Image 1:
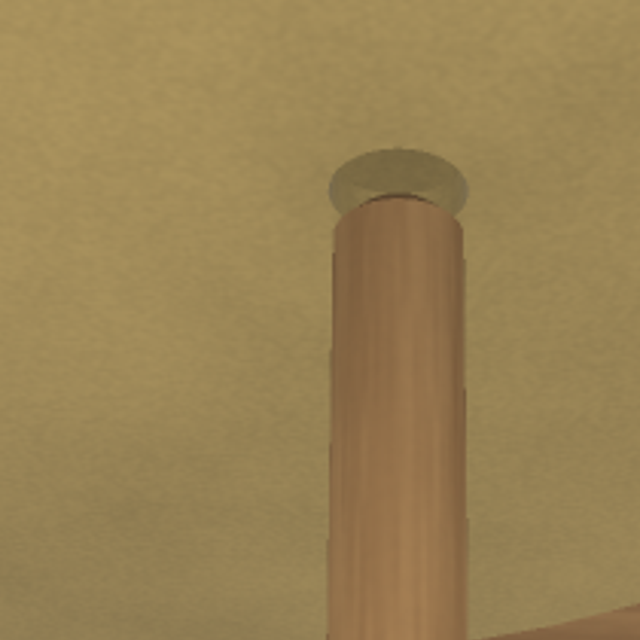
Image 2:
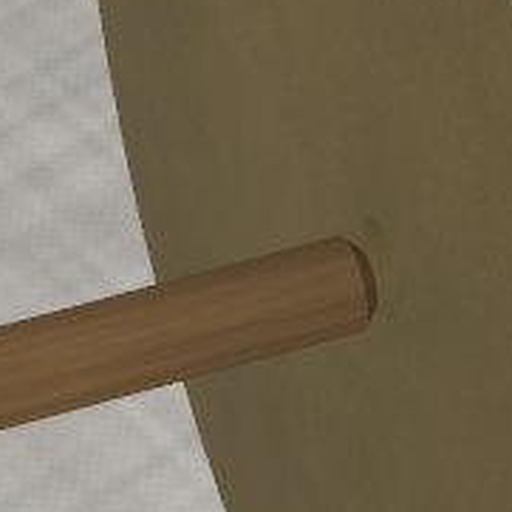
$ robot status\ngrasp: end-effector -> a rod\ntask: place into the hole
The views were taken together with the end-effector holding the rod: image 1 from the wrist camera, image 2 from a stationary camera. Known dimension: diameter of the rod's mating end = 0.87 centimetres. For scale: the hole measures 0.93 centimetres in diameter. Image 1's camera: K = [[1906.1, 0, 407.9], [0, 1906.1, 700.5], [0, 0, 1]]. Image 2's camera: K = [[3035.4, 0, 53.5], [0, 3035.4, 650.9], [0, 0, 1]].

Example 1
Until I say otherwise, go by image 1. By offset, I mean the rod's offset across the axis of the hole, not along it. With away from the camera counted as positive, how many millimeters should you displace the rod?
-1 mm

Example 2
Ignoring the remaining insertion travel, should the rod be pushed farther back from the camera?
No.
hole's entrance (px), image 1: (398, 192)
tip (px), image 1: (398, 219)
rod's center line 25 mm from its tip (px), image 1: (397, 560)
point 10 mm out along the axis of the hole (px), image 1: (397, 321)
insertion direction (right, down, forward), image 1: [0.00, -0.93, 0.36]
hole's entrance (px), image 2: (381, 268)
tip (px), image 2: (365, 279)
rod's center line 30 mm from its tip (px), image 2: (39, 367)
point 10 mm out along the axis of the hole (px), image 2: (273, 295)
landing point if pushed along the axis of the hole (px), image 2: (380, 275)
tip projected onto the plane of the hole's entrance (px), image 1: (398, 201)
